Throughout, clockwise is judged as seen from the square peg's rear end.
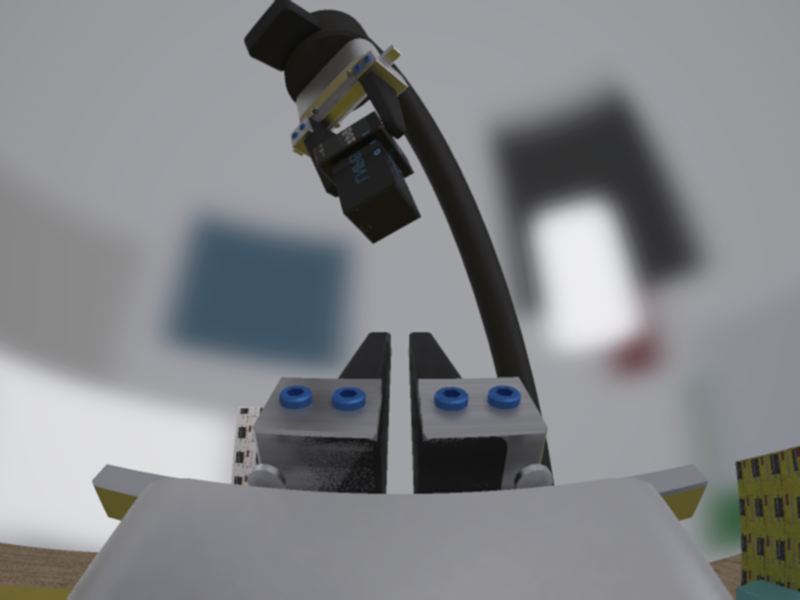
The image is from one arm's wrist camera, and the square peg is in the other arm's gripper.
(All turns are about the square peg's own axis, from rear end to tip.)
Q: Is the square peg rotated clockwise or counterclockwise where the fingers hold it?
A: counterclockwise

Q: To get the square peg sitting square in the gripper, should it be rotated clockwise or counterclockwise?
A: clockwise
